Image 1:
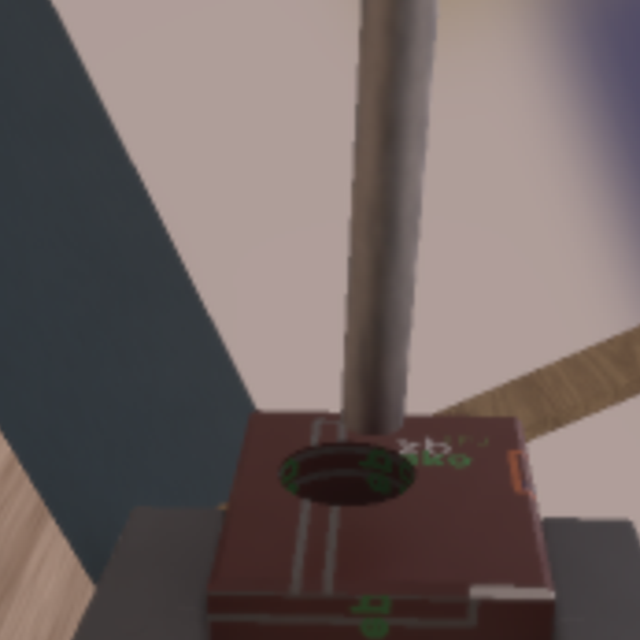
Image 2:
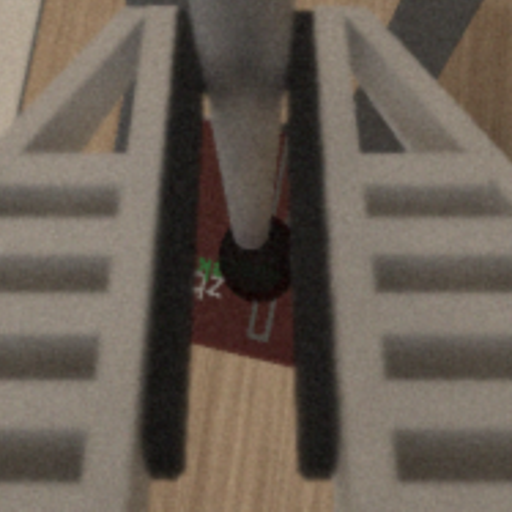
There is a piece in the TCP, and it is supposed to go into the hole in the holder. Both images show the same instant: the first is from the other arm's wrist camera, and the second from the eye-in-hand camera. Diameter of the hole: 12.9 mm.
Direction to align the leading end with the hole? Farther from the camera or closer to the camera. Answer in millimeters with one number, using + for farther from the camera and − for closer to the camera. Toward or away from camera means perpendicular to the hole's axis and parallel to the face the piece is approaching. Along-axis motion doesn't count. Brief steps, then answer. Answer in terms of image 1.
Leading end at (372, 419), hole at (347, 472)
Gap along the axis ≈ 7.1 mm
Pushed straight in, it lands at (370, 491)
Its miss has a component of 18.4 px closer to the camera
Scale that way ≈ 5.15 px/mm
Offset = 18.4 / 5.15 = 3.6 mm
Answer: +3.6
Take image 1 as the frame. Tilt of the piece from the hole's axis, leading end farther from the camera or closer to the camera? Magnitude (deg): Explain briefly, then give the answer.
Leading end at (372, 419)
20 mm back along its center line: (386, 197)
If it were straight, that would be at (376, 189)
The difference has a component of 6.7 px closer to the camera
At about 3.5 px/mm, that's 6.7 / 3.5 = 1.9 mm
Its tail end leans asin(1.9 / 20) = 5° that way, so its leading end points farther from the camera
Answer: farther, 5°
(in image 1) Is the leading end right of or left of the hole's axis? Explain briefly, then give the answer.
Leading end at (372, 419), hole at (347, 472)
Gap along the axis ≈ 7.1 mm
Pushed straight in, it lands at (370, 491)
Its miss has a component of 24.2 px right
Scale that way ≈ 10.87 px/mm
Offset = 24.2 / 10.87 = 2.2 mm
Answer: right
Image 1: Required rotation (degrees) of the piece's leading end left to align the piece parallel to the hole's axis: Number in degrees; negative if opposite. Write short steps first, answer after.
Leading end at (372, 419)
20 mm back along its center line: (386, 197)
If it were straight, that would be at (376, 189)
The difference has a component of 9.9 px right
At about 12.67 px/mm, that's 9.9 / 12.67 = 0.8 mm
Its tail end leans asin(0.8 / 20) = 2° that way, so its leading end points left
Answer: -2
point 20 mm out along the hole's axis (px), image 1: (348, 262)
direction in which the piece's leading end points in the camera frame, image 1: [-0.07, 0.80, 0.60]
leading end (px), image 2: (250, 229)
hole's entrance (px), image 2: (259, 257)
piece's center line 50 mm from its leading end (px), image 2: (248, 173)
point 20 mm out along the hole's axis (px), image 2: (263, 260)
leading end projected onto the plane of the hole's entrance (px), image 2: (249, 230)
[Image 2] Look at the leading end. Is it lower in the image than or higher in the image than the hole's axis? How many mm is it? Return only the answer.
higher, 3.9 mm
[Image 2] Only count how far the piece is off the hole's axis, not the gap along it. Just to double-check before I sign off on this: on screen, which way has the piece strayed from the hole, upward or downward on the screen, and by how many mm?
Upward, 3.9 mm
